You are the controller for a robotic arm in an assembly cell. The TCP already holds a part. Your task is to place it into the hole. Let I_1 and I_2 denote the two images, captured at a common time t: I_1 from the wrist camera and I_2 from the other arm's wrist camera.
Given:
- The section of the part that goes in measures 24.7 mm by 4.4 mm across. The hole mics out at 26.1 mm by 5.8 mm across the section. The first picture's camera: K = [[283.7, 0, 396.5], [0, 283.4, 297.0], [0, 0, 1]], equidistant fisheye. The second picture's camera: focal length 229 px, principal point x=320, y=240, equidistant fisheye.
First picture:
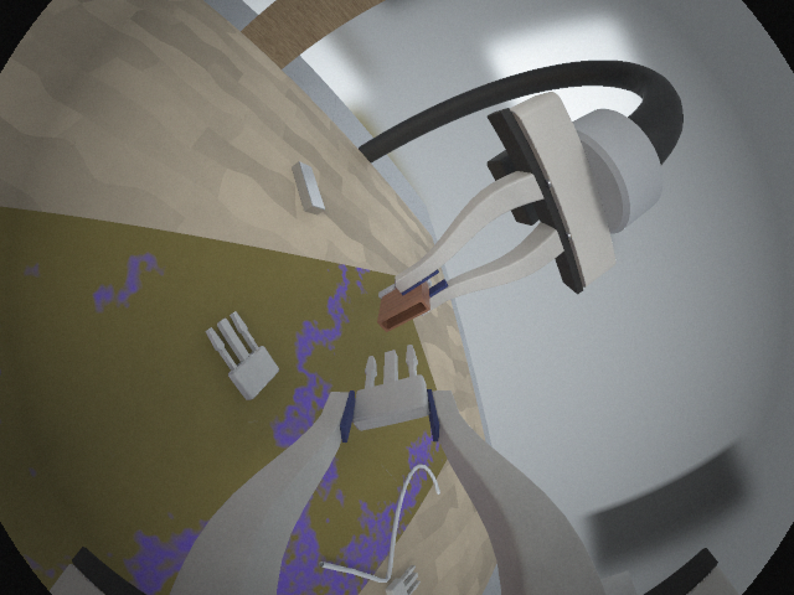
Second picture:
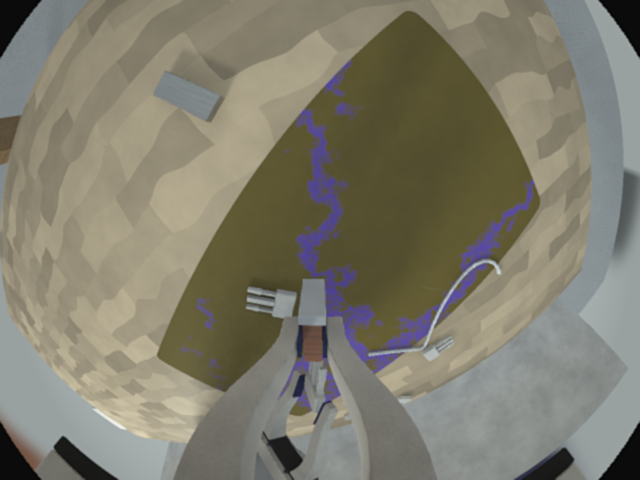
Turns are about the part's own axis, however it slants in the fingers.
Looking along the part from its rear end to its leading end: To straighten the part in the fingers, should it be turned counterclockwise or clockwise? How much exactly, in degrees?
18° clockwise
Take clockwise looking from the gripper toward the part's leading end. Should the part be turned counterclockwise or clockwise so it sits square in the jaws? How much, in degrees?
18° clockwise
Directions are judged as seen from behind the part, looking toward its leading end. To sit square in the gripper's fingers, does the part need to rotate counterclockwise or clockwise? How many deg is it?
18° clockwise
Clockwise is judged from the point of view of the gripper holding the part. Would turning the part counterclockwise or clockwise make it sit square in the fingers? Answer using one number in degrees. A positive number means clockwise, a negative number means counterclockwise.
+18
